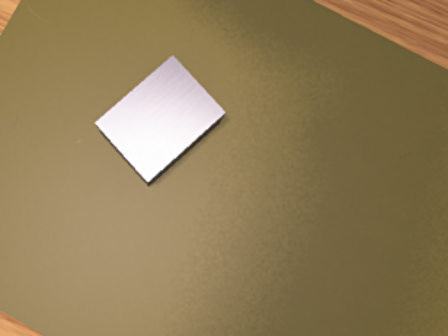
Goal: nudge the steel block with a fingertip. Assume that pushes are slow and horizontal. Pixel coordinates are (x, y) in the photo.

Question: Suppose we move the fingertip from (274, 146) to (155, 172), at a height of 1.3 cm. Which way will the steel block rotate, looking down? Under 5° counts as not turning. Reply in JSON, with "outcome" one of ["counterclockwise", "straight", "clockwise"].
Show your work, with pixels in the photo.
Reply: In the photo, it goes mostly left.
The center of mass is at (160, 123).
The push's line passes below the center of mass.
Pushing left, below the center of mass, turns it clockwise.
Answer: {"outcome": "clockwise"}
